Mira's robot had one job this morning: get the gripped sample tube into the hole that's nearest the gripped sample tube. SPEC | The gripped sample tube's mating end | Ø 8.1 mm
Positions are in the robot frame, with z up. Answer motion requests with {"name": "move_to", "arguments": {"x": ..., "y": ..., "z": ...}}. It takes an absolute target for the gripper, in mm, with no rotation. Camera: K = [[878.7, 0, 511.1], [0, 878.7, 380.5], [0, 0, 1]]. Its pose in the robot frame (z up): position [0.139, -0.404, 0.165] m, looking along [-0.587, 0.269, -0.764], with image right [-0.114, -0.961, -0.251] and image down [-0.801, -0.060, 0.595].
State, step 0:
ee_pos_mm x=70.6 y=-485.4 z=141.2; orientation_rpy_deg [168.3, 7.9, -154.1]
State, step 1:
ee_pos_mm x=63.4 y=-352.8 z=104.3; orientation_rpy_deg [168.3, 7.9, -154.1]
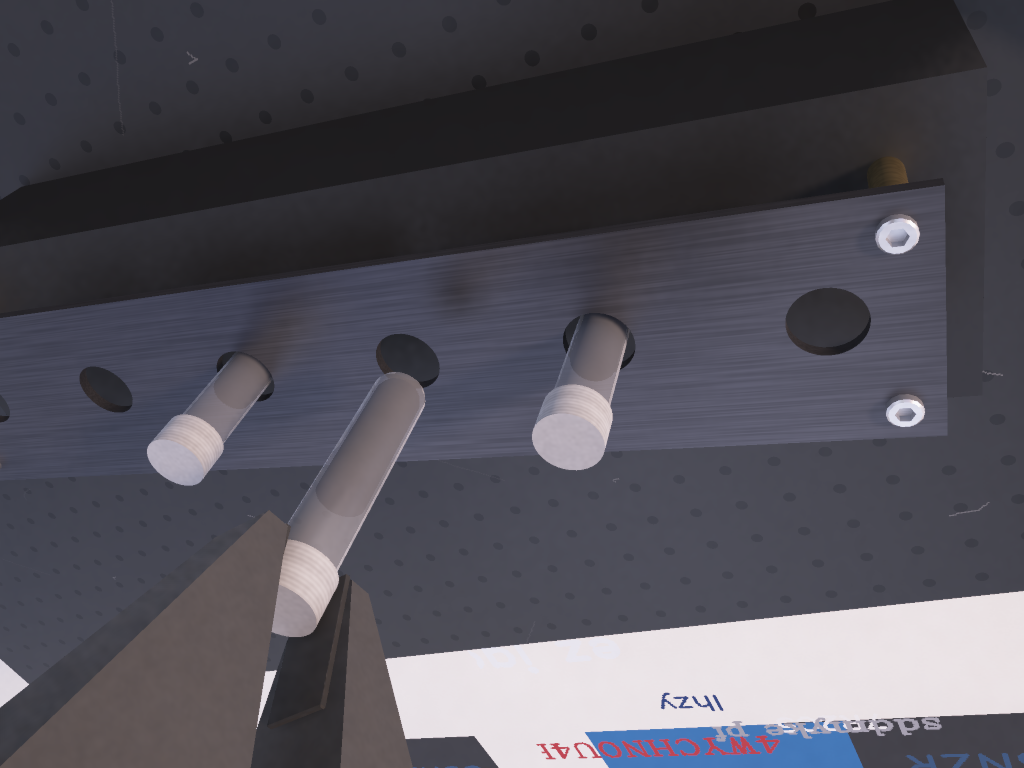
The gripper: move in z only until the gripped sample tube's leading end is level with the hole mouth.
{"name": "move_to", "arguments": {"x": 63.4, "y": -352.8, "z": 91.2}}
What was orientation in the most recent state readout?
[168.3, 7.9, -154.1]
